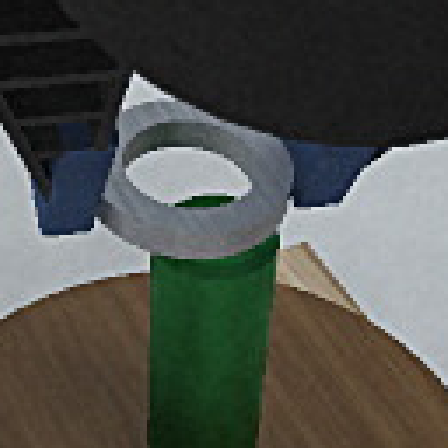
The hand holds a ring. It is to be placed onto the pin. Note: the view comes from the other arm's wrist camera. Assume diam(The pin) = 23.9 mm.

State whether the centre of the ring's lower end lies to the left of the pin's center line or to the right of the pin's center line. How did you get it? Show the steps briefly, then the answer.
Bottom at [186, 189], pin at [216, 228]
Gap along the axis ≈ 8.0 mm
Pushed straight on, it lands at [185, 222]
Its miss has a component of 31.1 px left
Scale that way ≈ 5.38 px/mm
Offset = 31.1 / 5.38 = 5.8 mm
Answer: left
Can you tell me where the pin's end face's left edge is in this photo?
[162, 225]
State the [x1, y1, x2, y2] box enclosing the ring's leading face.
[84, 125, 287, 260]
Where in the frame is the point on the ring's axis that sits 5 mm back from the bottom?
[189, 168]
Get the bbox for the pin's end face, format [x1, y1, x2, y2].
[162, 194, 269, 264]
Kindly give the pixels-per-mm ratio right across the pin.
5.4
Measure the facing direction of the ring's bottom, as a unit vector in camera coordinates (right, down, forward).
[-0.06, 0.67, 0.74]
